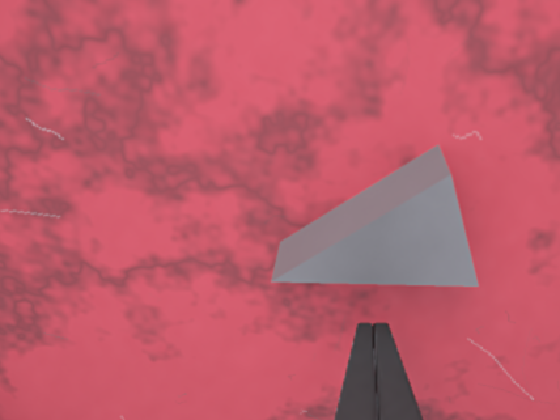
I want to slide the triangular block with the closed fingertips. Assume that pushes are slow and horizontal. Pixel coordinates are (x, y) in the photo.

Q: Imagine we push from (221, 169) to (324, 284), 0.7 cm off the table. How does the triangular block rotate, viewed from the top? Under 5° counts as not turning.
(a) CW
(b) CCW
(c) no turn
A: b
